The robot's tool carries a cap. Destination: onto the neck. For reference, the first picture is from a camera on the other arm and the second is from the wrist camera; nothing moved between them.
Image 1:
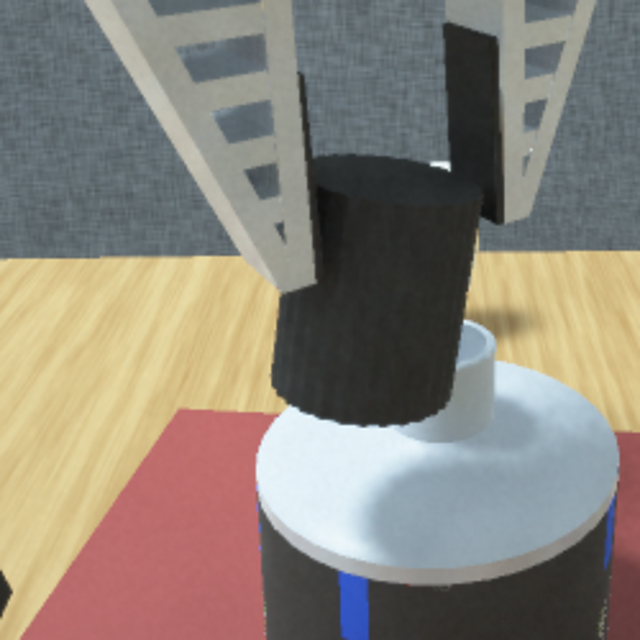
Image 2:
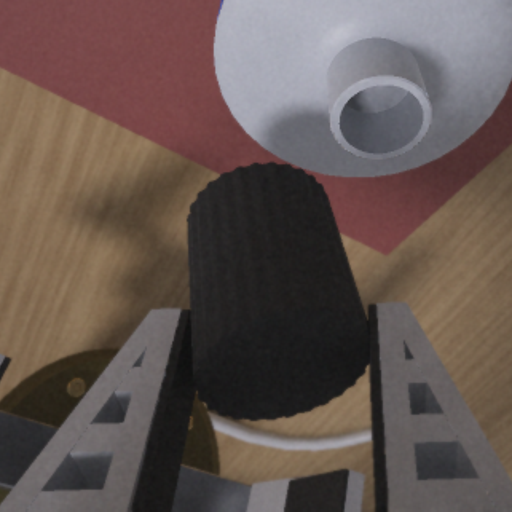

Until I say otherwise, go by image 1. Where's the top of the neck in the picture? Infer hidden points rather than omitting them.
(441, 341)
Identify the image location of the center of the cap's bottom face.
(362, 383)
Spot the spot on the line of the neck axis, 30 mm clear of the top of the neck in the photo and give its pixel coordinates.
(443, 177)
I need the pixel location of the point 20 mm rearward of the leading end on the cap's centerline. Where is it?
(380, 254)
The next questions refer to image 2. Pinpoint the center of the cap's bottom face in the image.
(260, 217)
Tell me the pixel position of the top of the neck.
(381, 120)
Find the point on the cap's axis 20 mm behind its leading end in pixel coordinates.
(275, 305)
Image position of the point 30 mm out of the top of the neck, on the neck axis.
(407, 245)
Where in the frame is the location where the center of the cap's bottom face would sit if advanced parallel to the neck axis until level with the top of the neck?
(261, 192)
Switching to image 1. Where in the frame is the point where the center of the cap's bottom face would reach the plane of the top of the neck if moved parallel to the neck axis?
(363, 424)
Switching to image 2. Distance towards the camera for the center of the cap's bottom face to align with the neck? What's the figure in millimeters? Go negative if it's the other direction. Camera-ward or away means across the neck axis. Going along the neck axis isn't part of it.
15.5
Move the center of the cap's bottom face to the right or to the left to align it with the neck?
Right
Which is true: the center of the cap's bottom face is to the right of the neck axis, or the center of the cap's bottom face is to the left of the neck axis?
Left
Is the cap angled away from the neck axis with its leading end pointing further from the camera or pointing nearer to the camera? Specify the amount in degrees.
0°
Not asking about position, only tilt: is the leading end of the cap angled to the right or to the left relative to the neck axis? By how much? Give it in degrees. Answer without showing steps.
9° left
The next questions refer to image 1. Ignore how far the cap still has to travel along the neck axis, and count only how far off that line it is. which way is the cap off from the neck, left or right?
left
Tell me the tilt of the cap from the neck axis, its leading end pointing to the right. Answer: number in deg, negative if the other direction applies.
-8
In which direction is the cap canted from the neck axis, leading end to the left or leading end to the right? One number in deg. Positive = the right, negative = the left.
-8
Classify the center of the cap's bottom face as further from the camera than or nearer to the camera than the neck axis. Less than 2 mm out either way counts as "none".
Nearer
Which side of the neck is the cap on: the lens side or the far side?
the lens side
